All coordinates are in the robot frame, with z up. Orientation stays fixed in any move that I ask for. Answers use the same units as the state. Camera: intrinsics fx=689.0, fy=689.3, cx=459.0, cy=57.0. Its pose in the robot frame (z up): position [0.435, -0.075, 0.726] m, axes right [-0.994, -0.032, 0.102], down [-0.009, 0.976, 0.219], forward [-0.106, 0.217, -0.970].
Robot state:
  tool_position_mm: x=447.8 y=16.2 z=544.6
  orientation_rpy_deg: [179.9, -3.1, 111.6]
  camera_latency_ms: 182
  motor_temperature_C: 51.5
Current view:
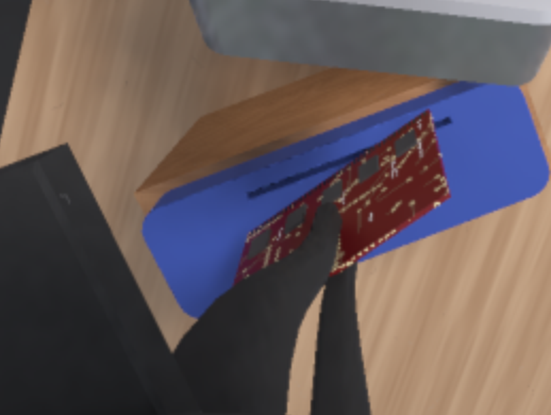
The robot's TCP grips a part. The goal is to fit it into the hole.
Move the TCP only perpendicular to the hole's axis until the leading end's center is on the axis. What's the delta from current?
x=-3.0 y=-1.0 z=0.0

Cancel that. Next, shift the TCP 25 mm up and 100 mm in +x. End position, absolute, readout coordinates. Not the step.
x=547.8 y=16.2 z=569.6
